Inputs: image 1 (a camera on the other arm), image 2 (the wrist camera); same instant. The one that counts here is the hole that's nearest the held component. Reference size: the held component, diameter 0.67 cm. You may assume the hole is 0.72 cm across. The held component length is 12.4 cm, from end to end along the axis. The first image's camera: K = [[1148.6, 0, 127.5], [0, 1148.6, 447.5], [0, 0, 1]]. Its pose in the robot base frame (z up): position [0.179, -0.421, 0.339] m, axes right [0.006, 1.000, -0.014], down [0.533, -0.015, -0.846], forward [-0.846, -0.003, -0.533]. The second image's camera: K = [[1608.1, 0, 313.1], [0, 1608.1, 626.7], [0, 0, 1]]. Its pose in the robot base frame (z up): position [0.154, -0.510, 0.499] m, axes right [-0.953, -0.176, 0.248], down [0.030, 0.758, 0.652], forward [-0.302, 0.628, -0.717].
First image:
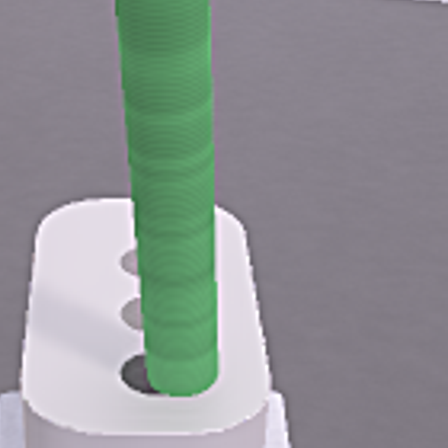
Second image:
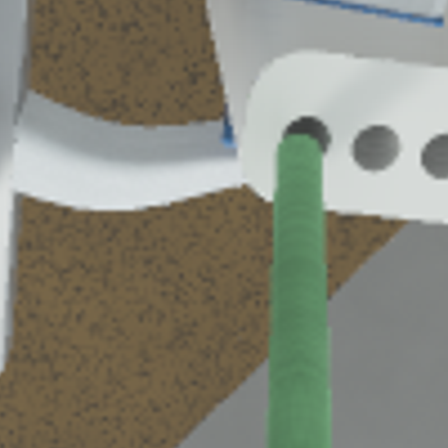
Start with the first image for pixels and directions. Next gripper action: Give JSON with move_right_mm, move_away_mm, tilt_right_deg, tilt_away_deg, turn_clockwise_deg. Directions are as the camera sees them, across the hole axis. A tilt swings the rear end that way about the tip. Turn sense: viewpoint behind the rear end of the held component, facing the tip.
{"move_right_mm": -2.3, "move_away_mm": 0.6, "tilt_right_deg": 4, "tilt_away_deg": 8, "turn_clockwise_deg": 0}
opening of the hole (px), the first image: (158, 373)
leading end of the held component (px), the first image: (182, 372)
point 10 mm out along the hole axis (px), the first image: (160, 280)
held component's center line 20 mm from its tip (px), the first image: (172, 191)
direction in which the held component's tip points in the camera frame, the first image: [0.07, 0.68, 0.73]
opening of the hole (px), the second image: (306, 140)
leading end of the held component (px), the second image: (298, 156)
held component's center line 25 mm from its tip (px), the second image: (298, 223)
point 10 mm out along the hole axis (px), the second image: (315, 172)
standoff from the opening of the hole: 1 mm
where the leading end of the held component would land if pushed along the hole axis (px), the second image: (298, 154)
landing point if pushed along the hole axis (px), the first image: (182, 377)

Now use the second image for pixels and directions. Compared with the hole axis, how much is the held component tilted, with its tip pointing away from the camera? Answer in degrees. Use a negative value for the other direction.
8

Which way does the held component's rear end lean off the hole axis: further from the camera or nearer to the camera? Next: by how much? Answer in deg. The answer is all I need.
nearer, 8 deg
